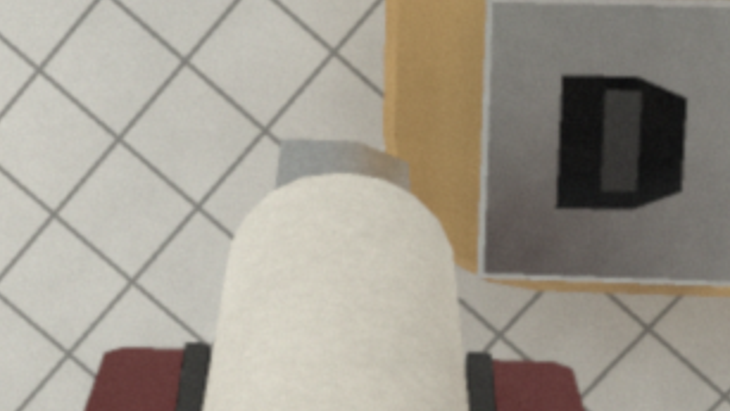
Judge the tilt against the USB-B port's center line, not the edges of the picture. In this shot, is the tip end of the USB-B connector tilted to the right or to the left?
It's tilted to the left.
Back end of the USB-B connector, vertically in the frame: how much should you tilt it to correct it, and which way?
7°, up
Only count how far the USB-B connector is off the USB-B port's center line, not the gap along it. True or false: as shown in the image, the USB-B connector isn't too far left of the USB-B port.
False
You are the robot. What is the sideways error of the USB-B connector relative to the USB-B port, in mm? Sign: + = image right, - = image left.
-16.4 mm
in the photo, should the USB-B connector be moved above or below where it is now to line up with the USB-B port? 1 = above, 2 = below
1
